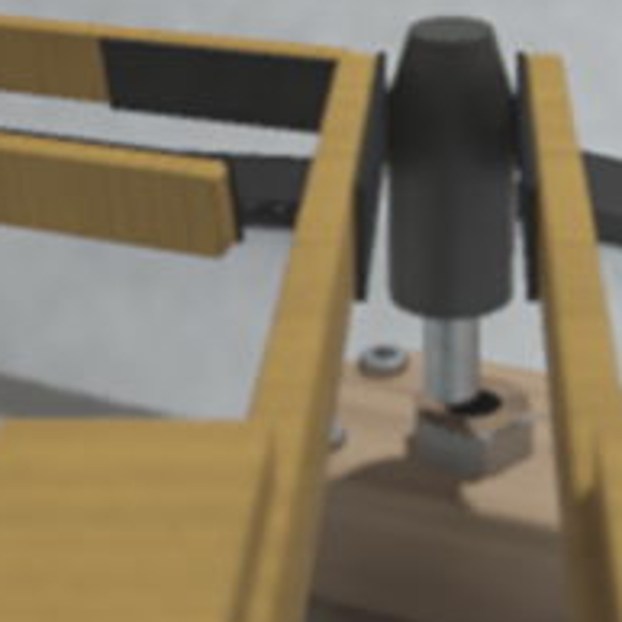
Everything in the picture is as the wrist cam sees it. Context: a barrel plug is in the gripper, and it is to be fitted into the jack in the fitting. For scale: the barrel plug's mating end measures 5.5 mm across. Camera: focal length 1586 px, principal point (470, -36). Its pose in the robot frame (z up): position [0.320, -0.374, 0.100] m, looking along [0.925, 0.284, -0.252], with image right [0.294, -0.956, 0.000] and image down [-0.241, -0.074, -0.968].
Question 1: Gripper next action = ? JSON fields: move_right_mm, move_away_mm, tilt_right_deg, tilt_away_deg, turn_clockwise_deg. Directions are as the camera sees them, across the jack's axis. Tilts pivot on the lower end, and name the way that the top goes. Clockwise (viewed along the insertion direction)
{"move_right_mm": 2.2, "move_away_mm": 3.3, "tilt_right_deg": 0, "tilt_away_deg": 0, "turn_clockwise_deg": 0}
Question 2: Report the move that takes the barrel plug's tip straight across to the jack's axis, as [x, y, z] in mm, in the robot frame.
[3.8, -1.1, 0.0]
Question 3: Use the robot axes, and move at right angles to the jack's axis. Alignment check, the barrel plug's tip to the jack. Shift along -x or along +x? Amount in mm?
+x, 3.8 mm
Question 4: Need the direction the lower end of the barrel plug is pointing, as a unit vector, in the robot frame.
[0.00, 0.00, -1.00]
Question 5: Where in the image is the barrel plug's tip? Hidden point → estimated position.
(450, 395)
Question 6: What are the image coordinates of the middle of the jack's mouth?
(473, 403)
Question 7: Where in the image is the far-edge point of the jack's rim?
(473, 388)
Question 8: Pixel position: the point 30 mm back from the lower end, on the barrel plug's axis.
(451, 102)
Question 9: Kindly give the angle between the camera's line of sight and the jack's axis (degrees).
59.9°
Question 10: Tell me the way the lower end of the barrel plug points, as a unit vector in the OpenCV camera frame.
[0.00, 0.97, 0.25]
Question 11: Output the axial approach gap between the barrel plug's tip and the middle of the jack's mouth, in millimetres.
2.8 mm
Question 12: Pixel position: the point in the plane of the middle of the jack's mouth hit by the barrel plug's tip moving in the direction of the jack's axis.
(450, 421)
